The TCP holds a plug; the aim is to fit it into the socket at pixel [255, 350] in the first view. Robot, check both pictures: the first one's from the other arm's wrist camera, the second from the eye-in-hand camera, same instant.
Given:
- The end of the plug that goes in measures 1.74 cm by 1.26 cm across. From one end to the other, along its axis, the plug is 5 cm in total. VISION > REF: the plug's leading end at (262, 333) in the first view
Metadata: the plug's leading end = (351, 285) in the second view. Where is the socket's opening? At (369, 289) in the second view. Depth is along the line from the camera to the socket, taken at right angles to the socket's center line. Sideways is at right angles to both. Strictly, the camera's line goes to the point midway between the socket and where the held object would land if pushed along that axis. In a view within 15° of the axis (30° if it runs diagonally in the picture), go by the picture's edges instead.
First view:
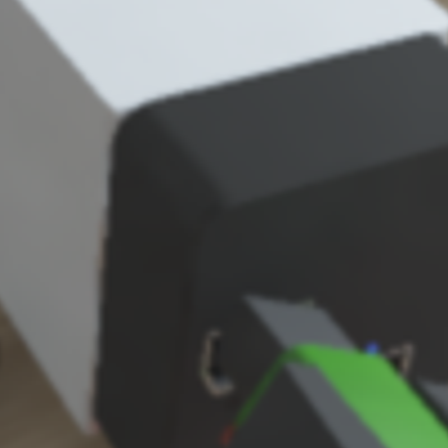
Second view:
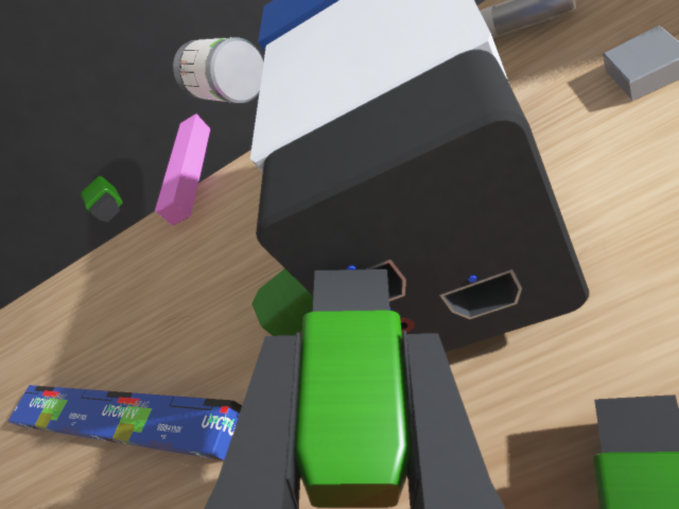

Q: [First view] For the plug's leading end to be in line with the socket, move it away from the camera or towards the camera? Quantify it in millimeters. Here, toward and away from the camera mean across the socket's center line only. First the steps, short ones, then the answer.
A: The first view: leading end at (262, 333), socket at (255, 350)
The second view: leading end at (351, 285), socket at (369, 289)
Let g be the gap along the axis, d the offset away from the first view's camera, and s the offset to the right in the first view
s ≈ 2.5 mm
In the first view it looks -1.4 mm out along the axis: 0.83 g + 0.56 d = -1.4
In the second view it looks -4.4 mm across the axis (right is positive): 0.85 d + 0.53 s = -4.4
Solving: g = 2.9 mm, d = -6.7 mm
Answer: 6.7 mm away
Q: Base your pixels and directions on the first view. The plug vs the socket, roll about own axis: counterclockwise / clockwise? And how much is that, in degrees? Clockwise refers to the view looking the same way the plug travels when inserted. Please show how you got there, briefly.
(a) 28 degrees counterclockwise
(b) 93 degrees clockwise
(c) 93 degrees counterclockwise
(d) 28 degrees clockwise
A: Across its leading end, its midline runs from (241, 364) to (283, 302)
Matched to the socket, that would run from (257, 362) to (267, 303)
So it's rolled about 28° clockwise
Answer: d
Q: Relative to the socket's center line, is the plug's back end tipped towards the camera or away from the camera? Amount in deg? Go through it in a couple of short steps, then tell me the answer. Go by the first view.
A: Leading end at (262, 333)
10 mm back along its center line: (295, 375)
If it were straight, that would be at (296, 375)
The difference has a component of 1.2 px towards the camera
At about 3.56 px/mm, that's 1.2 / 3.56 = 0.3 mm
Its back end leans asin(0.3 / 10) = 2° that way, so its leading end points away from the camera
Answer: 2 degrees towards
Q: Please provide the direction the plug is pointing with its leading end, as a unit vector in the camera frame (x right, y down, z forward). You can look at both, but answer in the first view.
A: [-0.42, -0.63, 0.65]
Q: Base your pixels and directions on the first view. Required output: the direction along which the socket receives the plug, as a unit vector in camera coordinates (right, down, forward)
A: [-0.44, -0.64, 0.63]
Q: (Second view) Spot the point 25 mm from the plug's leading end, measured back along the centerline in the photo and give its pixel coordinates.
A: (352, 375)
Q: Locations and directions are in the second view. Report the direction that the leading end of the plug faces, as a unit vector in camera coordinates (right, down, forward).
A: [0.01, -0.74, 0.68]
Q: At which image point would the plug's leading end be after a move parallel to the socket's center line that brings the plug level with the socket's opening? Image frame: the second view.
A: (350, 276)
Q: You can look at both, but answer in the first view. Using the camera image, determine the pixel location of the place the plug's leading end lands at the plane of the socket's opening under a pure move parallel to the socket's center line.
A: (252, 321)
